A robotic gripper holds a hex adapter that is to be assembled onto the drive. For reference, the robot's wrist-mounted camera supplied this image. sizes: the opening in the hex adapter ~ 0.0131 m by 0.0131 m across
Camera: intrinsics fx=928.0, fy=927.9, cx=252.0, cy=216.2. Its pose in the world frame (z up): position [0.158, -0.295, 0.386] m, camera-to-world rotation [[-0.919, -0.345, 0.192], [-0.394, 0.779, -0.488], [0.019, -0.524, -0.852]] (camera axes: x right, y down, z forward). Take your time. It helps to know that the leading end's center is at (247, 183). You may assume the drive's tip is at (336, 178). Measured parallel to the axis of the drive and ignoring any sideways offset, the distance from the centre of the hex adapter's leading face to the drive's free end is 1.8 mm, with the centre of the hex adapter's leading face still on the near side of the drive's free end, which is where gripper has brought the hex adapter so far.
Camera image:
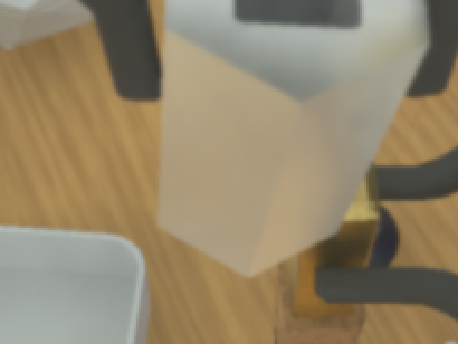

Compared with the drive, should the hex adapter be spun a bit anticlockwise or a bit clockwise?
anticlockwise
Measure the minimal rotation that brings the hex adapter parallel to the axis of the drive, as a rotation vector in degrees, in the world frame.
[-3, 6, -1]
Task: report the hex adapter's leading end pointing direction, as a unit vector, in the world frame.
[0.13, -0.09, -0.99]
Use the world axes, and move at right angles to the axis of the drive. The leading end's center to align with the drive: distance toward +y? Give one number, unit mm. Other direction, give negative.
-6.8
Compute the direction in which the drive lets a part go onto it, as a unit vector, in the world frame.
[0.02, -0.14, -0.99]
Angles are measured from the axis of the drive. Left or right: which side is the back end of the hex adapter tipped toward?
Right
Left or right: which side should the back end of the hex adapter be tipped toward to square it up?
Left
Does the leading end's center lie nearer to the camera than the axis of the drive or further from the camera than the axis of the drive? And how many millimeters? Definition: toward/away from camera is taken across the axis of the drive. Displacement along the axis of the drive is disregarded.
2.4 mm nearer
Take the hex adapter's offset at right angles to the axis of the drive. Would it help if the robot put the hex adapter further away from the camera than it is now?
Yes
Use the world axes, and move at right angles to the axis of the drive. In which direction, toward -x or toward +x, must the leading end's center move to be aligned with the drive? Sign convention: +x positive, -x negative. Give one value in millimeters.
-11.8
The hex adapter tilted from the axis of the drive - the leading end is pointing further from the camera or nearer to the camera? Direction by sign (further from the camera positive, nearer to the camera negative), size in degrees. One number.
-1
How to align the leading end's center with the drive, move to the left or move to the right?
Right
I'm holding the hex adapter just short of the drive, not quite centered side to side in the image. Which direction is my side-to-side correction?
Rightward.
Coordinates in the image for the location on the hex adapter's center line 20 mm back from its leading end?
(263, 117)
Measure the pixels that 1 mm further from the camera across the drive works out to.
5.9
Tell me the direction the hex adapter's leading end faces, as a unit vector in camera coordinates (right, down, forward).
[-0.11, 0.40, 0.91]
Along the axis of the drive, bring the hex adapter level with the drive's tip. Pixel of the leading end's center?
(248, 188)
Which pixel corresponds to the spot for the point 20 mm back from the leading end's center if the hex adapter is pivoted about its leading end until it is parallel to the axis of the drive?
(244, 117)
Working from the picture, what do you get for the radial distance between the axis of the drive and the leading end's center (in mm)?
13.6
